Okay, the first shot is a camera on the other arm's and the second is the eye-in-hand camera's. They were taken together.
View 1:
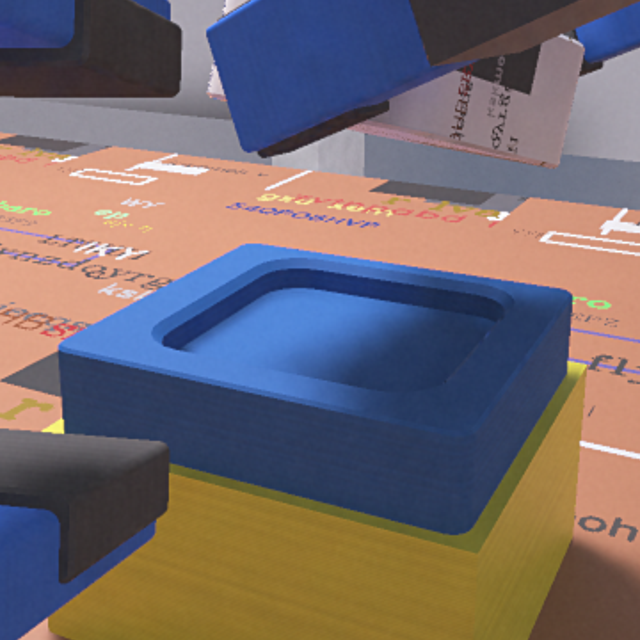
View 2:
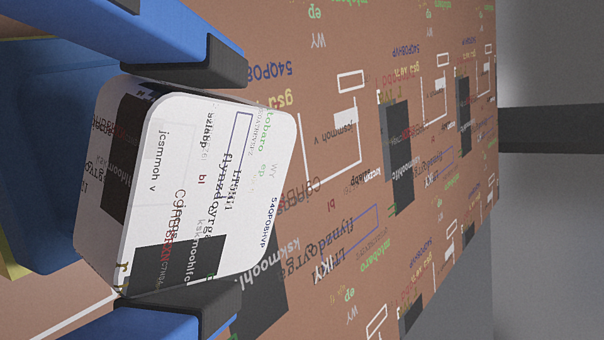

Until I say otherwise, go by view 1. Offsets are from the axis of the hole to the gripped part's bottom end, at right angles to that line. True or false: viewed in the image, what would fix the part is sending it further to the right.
False
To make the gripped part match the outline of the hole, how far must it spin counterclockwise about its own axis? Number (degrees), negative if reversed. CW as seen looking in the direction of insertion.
19
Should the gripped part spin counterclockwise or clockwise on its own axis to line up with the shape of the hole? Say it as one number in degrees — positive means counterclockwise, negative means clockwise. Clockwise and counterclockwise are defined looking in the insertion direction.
19
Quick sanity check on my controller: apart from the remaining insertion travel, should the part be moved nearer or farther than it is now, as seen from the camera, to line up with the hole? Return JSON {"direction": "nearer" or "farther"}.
{"direction": "nearer"}
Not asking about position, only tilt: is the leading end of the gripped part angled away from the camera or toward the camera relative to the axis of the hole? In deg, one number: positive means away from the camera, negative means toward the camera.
-12
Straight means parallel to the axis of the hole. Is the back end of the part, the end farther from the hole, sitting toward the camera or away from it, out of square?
Away from it
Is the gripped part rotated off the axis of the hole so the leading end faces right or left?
left
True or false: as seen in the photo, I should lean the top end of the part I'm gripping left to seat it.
True
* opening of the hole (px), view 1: (340,313)
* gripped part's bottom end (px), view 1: (383,133)
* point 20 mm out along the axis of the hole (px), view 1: (341,222)
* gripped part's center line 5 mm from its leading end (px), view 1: (388,109)
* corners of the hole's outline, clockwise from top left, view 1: (142,338), (281,256), (515,292), (424,395)
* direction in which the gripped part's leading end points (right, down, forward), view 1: [-0.20, 0.98, 0.08]
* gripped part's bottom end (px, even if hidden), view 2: (171,170)
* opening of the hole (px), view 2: (120,142)
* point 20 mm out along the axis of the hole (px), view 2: (149,142)
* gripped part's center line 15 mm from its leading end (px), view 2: (198,186)
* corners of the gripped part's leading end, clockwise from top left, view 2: (102,70), (250,101), (217,237), (70,259)
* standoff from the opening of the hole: 37.6 mm
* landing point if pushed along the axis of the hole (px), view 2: (112,166)
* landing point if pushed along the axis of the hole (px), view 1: (379,306)
